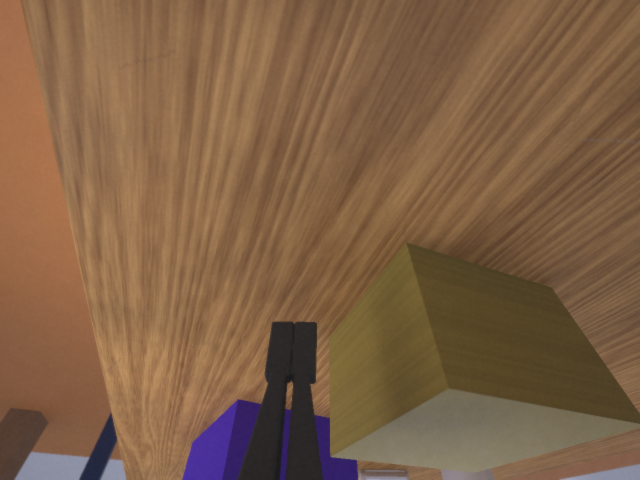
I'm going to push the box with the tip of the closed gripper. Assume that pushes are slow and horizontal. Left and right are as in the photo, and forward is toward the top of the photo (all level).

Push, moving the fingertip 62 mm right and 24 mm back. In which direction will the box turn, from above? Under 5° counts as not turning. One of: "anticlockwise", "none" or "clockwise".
none

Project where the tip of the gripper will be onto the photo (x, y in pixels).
[429, 355]

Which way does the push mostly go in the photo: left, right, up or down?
right

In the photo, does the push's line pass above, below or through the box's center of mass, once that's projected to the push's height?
Through it

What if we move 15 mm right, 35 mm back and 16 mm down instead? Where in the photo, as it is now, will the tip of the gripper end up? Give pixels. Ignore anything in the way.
[329, 334]

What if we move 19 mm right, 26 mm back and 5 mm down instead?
[338, 345]

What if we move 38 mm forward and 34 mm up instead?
[276, 365]
